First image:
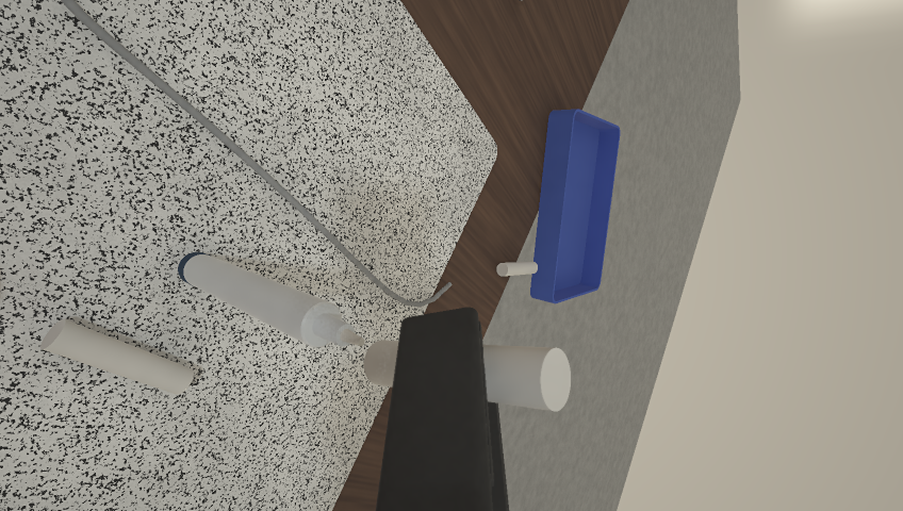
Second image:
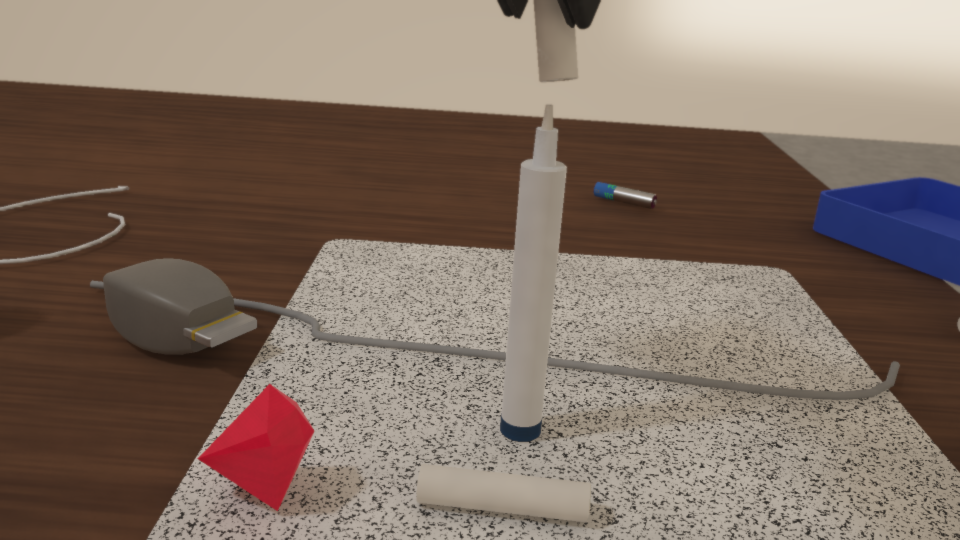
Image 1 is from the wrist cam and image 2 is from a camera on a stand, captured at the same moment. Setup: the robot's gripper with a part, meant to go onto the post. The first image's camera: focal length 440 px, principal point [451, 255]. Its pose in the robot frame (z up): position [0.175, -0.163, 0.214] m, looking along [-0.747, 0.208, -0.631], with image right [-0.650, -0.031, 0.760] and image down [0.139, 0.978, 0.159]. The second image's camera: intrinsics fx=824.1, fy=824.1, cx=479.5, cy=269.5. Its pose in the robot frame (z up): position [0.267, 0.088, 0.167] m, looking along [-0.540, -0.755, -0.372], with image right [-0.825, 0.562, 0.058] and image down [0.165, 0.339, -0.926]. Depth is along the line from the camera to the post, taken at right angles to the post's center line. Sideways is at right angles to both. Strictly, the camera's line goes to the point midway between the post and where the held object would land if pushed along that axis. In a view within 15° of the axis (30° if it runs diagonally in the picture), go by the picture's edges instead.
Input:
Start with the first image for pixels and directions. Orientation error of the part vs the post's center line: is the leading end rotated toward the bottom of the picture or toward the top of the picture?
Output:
Down

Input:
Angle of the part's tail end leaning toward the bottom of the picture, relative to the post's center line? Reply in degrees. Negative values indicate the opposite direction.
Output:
-12

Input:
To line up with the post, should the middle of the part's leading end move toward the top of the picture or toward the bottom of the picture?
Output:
Up

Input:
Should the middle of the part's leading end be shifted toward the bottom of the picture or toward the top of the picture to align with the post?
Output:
Up

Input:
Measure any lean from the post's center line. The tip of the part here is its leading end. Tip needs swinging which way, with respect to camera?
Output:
Toward the camera.

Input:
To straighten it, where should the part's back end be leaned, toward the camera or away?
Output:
It should be leaned away from the camera.

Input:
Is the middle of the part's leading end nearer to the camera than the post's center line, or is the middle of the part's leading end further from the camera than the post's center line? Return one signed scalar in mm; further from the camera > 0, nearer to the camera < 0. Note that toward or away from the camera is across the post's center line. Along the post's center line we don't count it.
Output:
2.0

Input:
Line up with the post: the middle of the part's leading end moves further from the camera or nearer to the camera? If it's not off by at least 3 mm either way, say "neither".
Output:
neither

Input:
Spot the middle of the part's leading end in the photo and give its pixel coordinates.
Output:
[380, 362]

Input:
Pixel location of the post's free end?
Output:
[361, 342]

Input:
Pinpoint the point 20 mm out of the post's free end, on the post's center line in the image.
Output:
[411, 364]

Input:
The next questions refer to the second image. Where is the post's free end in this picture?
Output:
[549, 105]

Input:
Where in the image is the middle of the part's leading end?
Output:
[558, 80]

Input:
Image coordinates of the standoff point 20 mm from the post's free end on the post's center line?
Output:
[555, 39]

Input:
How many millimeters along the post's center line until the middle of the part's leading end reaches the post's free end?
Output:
8.2 mm

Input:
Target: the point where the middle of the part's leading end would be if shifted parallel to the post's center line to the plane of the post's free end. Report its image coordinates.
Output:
[556, 107]

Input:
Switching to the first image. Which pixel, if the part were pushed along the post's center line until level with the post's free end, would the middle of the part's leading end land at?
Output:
[362, 353]
